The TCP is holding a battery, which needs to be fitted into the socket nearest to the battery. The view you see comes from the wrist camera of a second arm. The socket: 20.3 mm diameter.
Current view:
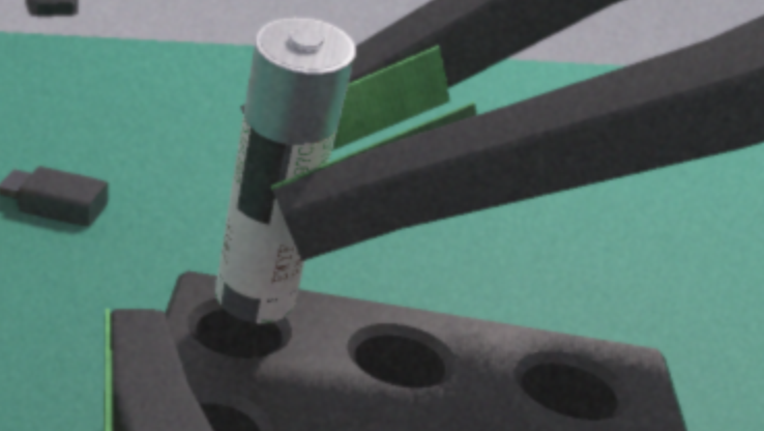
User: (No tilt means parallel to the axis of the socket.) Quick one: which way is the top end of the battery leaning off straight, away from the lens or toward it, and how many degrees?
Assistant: Toward the lens, 11°
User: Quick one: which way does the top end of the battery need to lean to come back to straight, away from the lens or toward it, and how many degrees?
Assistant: Away from the lens, 11°
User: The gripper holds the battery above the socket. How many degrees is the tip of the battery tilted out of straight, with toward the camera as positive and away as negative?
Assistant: -11°
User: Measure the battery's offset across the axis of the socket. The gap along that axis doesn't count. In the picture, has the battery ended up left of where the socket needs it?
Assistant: No
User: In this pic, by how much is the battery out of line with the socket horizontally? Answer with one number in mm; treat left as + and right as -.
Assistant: -2.5 mm
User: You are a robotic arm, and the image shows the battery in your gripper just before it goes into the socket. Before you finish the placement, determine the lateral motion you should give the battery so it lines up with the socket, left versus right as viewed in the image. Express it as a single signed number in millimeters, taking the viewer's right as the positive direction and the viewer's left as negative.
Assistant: -2.5 mm
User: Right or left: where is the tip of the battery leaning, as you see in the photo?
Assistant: left
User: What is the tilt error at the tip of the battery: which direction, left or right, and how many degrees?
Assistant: Left, 2°
